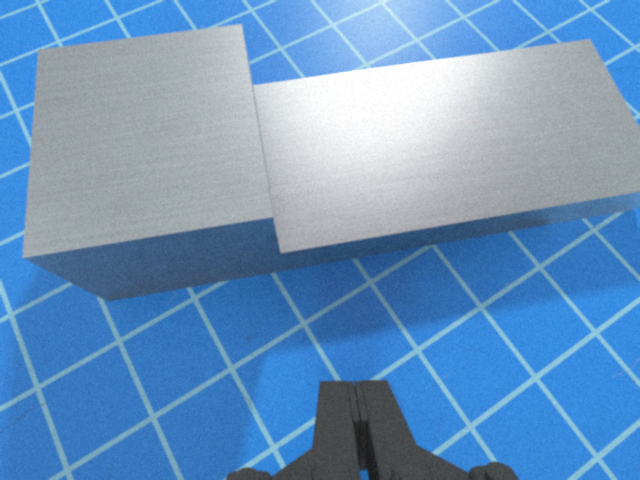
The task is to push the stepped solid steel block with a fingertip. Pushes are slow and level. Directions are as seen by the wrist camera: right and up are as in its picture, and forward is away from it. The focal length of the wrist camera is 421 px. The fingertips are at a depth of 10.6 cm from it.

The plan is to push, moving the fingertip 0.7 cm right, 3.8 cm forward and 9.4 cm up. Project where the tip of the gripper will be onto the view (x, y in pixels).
(364, 86)

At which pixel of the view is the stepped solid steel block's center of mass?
(310, 158)

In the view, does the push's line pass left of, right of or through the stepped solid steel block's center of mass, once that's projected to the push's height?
Right of it

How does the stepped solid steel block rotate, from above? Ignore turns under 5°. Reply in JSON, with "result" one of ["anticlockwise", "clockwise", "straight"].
{"result": "anticlockwise"}
